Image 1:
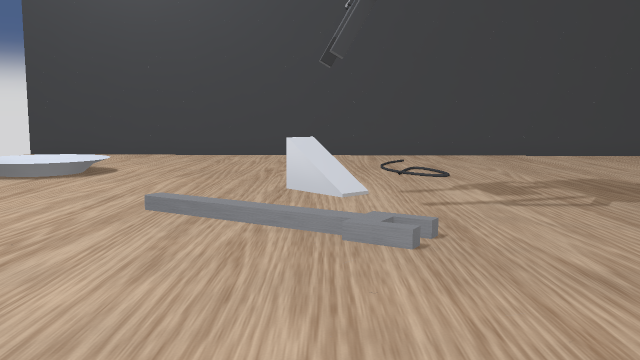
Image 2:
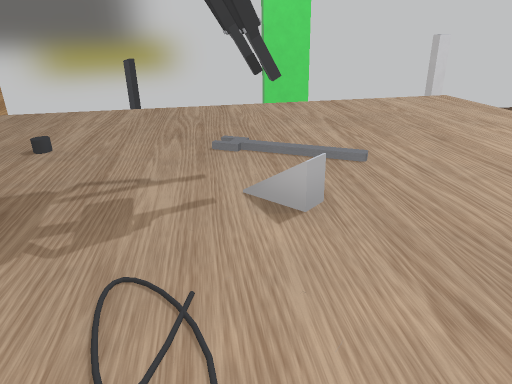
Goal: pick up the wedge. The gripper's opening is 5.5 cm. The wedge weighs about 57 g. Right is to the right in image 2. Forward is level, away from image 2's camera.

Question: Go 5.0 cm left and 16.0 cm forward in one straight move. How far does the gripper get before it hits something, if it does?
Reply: All the way
